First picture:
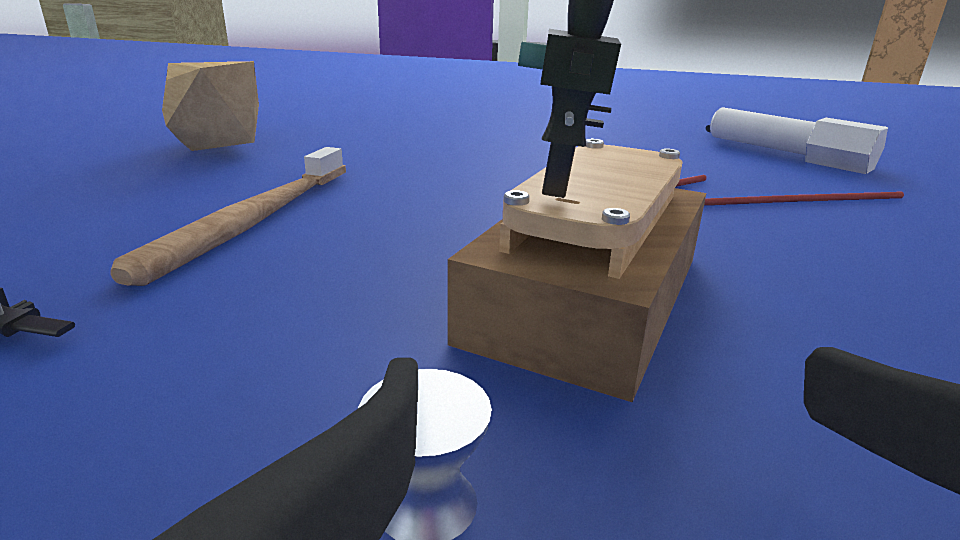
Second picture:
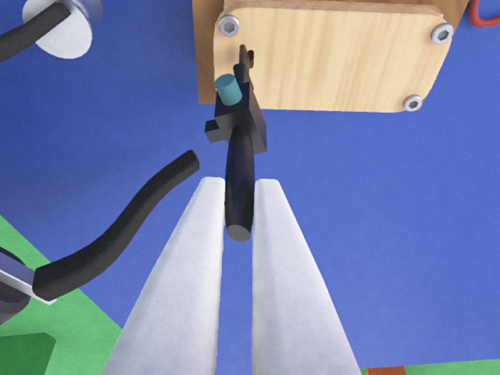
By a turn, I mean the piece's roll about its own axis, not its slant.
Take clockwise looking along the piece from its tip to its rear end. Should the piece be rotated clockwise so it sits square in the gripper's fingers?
No
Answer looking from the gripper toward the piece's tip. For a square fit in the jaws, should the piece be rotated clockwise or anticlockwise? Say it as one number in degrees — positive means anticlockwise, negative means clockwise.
-20
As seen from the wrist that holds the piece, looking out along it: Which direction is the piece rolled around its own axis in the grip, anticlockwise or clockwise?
Anticlockwise
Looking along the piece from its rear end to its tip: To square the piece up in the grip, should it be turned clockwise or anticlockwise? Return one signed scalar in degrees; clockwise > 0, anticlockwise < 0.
20
